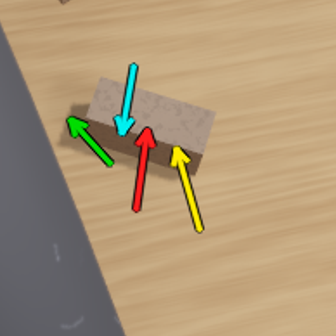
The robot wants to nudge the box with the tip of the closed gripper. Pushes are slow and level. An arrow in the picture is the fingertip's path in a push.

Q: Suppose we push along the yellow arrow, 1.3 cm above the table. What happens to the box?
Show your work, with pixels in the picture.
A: The push goes from (199, 229) to (176, 149).
In the picture, it goes mostly up.
The center of mass is at (148, 127). Projected to the push's height, it's at (147, 131).
The push's line passes right of the center of mass.
Pushing up, right of the center of mass, turns it counterclockwise.
Answer: It slides, and turns counterclockwise by about 15° (seen from above).
